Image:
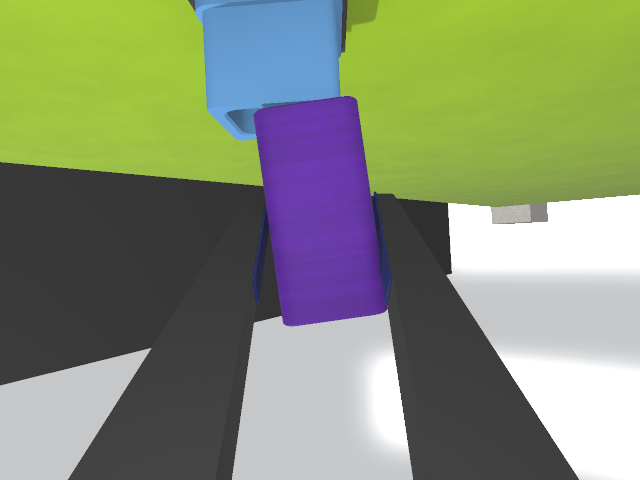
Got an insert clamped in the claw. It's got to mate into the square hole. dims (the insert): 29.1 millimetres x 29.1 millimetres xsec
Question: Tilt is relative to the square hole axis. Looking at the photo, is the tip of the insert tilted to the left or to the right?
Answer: To the left.

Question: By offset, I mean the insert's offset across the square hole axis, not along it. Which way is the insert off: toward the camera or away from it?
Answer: Toward the camera, 16 mm.

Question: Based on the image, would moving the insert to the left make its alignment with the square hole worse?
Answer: No

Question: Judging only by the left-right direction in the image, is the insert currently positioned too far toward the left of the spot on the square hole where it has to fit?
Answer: No
